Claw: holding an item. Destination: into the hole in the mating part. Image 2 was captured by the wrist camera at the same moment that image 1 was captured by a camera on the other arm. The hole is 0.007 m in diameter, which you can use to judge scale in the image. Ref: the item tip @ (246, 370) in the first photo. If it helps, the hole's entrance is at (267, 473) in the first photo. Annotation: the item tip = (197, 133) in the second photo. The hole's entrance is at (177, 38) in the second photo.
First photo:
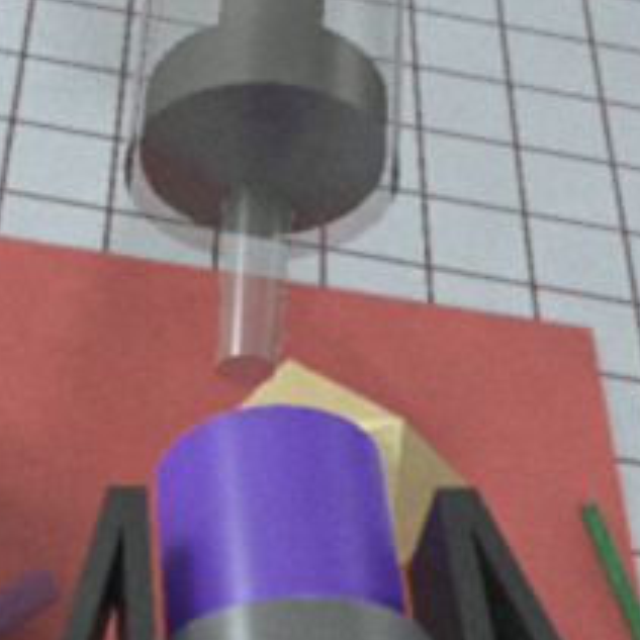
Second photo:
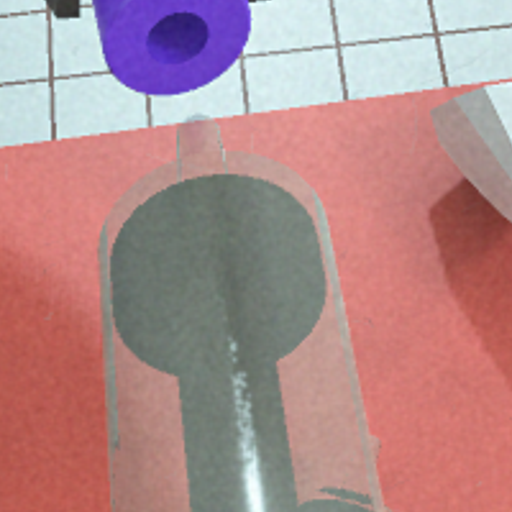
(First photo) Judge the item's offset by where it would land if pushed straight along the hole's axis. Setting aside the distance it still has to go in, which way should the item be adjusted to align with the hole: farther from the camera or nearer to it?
Nearer
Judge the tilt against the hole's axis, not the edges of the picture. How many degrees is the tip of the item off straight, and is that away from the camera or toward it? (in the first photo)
7.5°, away from the camera
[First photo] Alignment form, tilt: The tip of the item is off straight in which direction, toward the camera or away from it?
The tip is off straight by 7.5° away from the camera.
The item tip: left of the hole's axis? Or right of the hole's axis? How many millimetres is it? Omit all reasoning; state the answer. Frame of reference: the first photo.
1 mm left
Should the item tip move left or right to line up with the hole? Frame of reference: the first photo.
right
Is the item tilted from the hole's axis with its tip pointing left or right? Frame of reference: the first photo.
left
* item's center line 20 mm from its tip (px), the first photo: (260, 170)
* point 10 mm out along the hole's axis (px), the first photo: (256, 371)
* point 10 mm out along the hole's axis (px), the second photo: (193, 103)
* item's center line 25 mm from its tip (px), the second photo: (216, 287)
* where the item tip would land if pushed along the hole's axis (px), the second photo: (178, 55)
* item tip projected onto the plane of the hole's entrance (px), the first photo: (259, 491)
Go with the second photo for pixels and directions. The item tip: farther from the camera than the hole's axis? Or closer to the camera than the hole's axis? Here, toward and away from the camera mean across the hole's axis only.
farther
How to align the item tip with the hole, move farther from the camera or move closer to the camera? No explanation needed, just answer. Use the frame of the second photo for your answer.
closer
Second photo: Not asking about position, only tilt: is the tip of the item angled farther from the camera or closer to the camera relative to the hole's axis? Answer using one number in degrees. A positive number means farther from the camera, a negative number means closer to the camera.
+10.5
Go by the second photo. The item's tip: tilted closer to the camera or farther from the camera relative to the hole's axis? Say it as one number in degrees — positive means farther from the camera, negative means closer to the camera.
+10.5
